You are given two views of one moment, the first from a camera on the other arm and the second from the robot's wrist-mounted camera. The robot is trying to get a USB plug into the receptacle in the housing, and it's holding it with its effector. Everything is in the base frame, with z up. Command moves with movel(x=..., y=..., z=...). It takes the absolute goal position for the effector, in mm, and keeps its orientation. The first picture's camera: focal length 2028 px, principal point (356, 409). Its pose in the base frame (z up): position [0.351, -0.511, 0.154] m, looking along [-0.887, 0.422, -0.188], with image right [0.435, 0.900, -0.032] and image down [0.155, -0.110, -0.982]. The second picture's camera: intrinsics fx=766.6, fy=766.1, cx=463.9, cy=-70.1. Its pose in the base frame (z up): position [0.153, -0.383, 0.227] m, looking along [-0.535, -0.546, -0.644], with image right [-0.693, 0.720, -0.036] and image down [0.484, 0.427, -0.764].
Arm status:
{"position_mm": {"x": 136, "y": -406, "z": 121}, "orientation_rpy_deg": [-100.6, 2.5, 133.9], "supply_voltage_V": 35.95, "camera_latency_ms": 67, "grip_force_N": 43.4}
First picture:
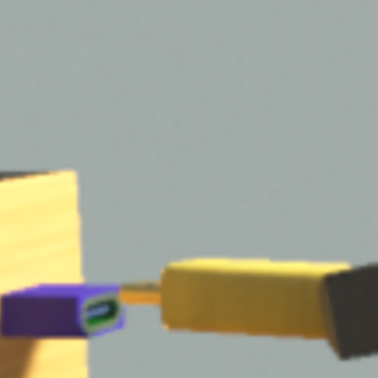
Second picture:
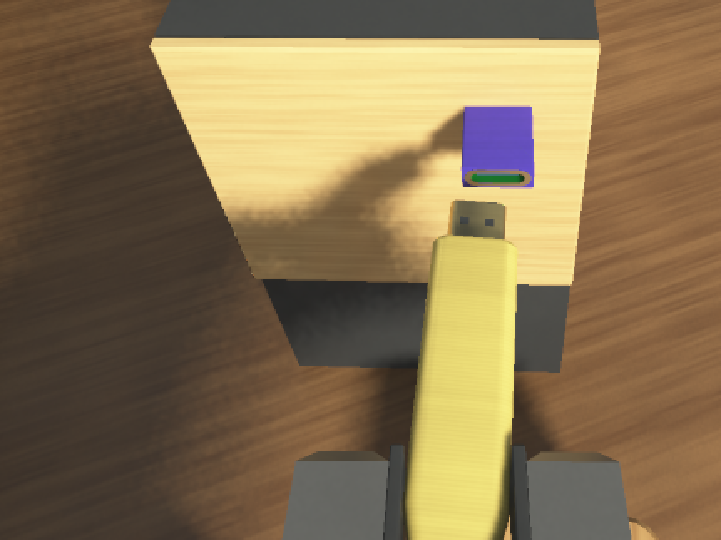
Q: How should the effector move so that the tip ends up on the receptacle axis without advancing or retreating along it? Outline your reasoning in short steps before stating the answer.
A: Now at {"x": 136, "y": -406, "z": 121}
Move by {"x": -2, "y": 2, "z": -3}
x: 136 - 2 = 134
y: -406 + 2 = -404
z: 121 - 3 = 118
Answer: movel(x=134, y=-404, z=118)

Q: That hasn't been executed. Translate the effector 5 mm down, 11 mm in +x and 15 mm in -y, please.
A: movel(x=147, y=-421, z=116)
